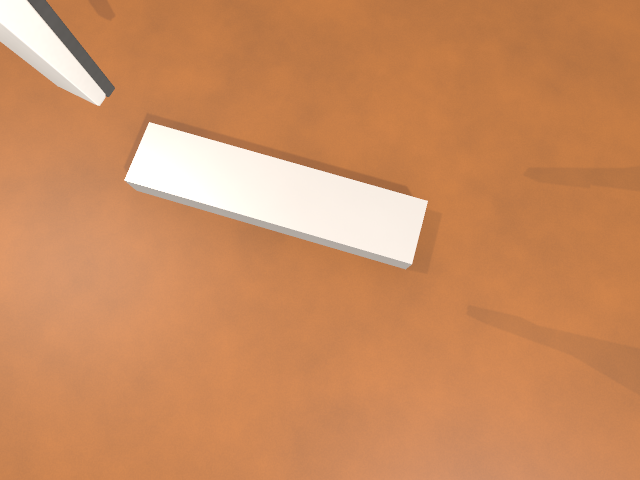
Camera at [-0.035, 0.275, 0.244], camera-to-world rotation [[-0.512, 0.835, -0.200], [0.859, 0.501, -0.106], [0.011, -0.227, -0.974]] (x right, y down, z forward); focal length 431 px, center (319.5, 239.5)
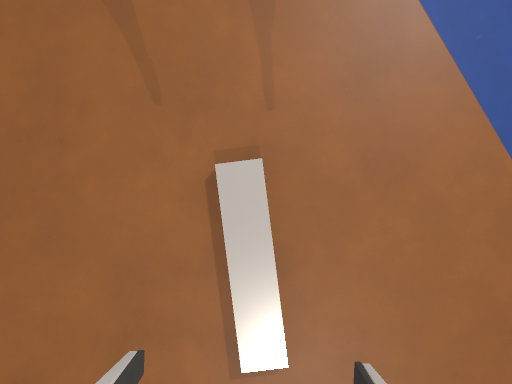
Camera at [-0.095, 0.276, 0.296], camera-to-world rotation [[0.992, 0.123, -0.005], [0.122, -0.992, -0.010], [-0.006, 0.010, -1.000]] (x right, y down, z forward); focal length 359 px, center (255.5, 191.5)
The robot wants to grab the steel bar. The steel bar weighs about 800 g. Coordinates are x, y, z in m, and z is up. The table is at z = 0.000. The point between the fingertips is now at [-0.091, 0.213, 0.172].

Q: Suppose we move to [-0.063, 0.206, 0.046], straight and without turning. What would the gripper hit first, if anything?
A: Nothing

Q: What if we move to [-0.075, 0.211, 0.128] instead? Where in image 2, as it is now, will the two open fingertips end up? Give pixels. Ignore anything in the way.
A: [206, 327] and [361, 335]
